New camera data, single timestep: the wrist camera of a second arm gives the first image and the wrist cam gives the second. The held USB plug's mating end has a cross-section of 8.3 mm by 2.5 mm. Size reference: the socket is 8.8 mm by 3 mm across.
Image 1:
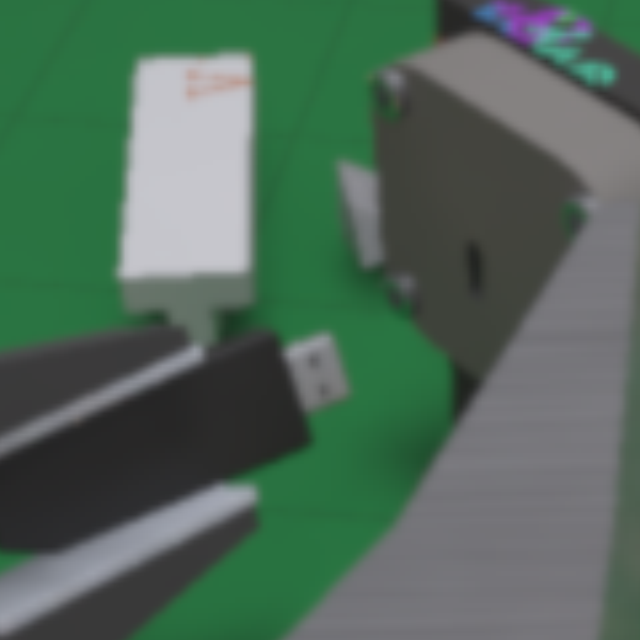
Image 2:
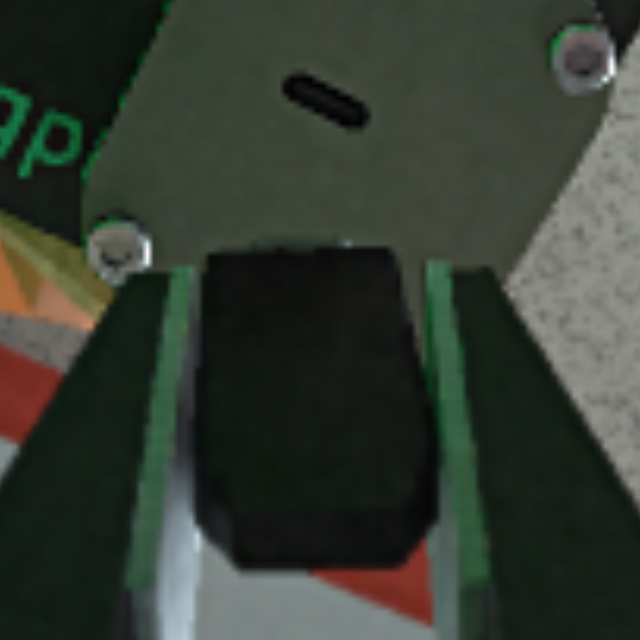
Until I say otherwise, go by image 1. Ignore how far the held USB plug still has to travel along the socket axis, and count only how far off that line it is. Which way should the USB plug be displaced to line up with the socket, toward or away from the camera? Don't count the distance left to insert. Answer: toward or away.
away
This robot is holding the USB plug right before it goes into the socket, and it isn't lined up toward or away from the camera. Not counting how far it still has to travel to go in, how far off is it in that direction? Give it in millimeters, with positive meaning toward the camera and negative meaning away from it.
+4 mm
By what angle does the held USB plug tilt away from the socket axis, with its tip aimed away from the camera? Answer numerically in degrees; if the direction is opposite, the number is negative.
-1
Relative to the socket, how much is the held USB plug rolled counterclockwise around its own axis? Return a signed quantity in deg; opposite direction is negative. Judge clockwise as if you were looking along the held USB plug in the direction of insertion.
28
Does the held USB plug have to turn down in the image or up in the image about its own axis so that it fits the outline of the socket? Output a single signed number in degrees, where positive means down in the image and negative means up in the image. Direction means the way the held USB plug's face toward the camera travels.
28
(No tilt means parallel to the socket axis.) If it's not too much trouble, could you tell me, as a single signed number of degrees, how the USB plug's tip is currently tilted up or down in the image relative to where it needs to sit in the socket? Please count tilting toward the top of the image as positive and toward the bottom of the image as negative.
-3°
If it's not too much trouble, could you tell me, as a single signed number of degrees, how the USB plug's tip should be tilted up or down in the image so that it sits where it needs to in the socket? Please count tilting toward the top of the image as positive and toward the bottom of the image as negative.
+3°
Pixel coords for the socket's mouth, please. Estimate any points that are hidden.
[475, 271]
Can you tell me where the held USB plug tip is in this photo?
[337, 365]
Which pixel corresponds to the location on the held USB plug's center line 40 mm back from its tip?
[25, 491]
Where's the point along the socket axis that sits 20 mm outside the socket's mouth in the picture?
[344, 331]
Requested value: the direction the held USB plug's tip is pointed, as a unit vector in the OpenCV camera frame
[0.77, -0.38, 0.51]
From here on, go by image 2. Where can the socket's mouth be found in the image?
[326, 101]
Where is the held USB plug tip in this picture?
[298, 250]
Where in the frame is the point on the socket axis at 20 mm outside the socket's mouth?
[327, 175]
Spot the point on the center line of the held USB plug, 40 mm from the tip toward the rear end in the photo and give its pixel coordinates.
[317, 495]
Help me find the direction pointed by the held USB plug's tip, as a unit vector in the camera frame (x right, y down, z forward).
[-0.04, -0.42, 0.91]
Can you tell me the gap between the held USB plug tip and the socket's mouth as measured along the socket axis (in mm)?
25 mm
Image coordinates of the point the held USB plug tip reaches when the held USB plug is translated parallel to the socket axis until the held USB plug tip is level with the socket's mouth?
[301, 148]
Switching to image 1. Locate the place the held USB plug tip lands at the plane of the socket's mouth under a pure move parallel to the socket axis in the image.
[501, 289]
